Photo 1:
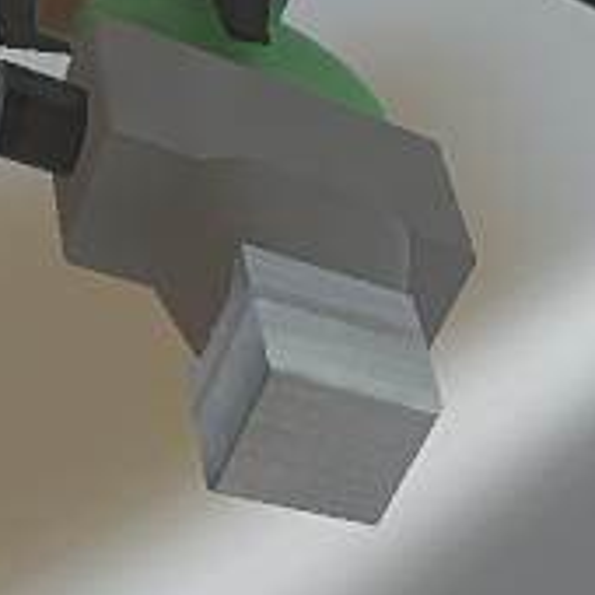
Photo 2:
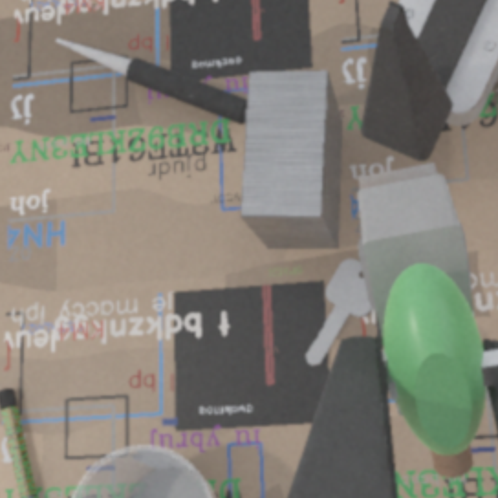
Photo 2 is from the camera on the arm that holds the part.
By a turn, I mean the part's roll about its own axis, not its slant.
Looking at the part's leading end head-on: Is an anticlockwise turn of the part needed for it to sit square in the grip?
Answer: Yes

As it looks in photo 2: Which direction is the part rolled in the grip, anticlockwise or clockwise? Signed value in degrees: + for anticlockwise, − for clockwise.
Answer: +14

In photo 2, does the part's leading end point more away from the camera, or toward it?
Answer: Away

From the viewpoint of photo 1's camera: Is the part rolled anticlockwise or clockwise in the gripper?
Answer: Clockwise
